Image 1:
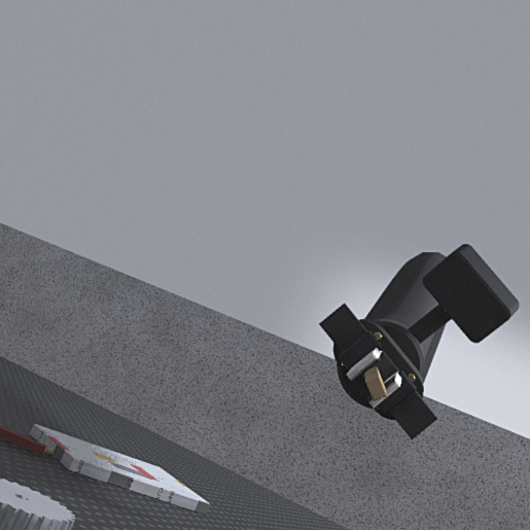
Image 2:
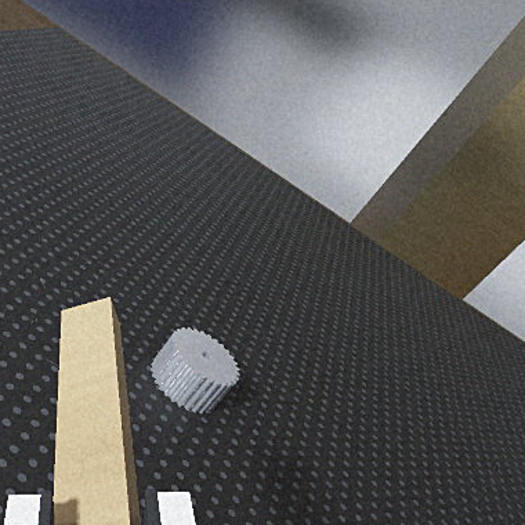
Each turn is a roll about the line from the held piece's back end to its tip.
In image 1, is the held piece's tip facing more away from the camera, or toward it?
Toward
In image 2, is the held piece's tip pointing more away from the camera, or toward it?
Away
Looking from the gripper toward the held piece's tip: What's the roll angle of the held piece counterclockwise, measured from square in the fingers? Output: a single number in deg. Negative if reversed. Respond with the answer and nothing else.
17
